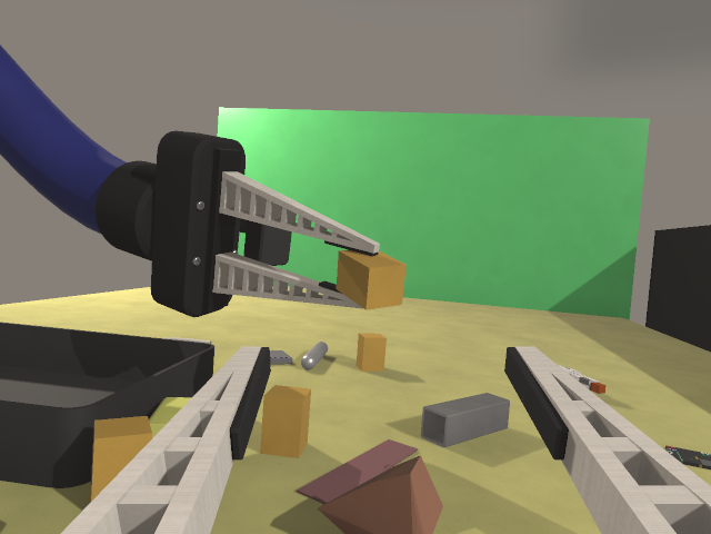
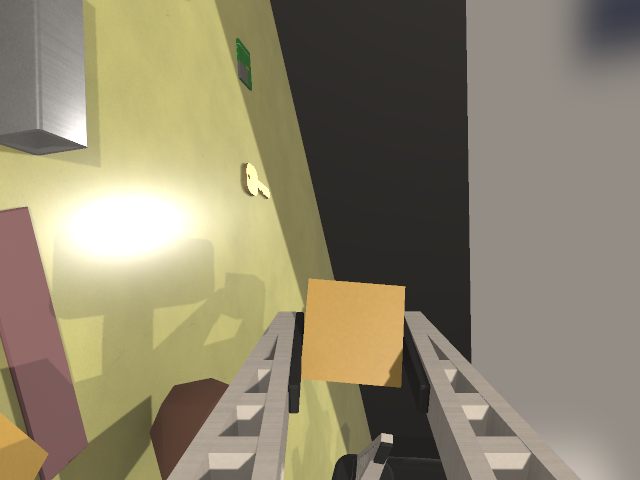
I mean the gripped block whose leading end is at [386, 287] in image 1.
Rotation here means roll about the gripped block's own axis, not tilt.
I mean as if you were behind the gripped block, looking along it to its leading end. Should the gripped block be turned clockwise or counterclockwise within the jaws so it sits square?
Counterclockwise
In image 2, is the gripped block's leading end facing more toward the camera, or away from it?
Away
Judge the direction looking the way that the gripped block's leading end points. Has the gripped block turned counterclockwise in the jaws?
No
